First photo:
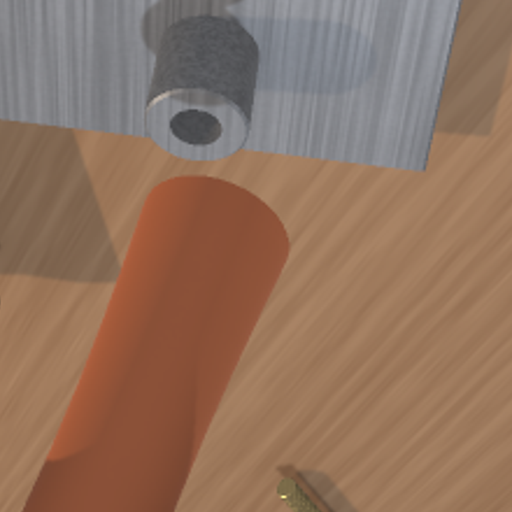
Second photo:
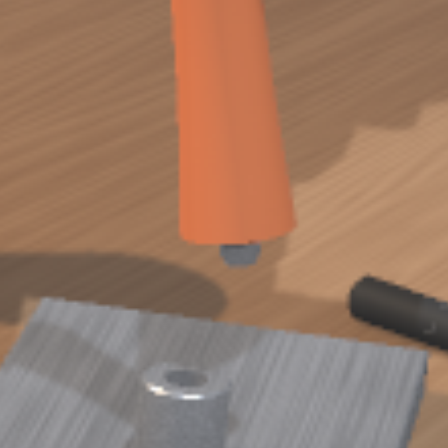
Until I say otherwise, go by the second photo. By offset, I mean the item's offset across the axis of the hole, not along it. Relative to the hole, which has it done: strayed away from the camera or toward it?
away
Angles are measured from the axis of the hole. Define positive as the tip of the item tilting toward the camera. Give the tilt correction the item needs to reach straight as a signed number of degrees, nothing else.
-4
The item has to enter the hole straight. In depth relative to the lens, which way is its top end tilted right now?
Away from the lens
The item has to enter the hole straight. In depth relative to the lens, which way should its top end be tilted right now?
Toward the lens
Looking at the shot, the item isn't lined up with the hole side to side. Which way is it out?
Right
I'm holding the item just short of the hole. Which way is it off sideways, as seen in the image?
Right.
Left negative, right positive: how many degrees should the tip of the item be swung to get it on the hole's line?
-10°
